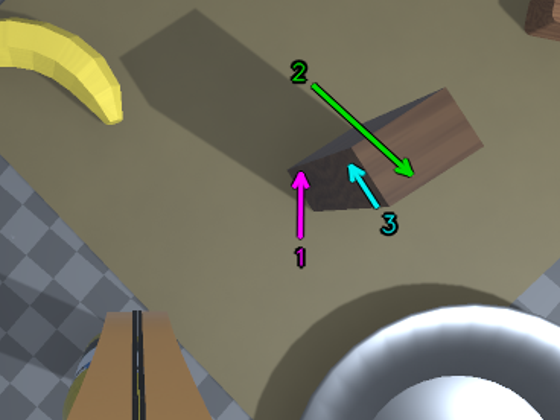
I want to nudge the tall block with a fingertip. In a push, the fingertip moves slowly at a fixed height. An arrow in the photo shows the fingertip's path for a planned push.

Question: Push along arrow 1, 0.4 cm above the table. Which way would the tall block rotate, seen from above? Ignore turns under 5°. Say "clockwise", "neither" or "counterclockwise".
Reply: clockwise
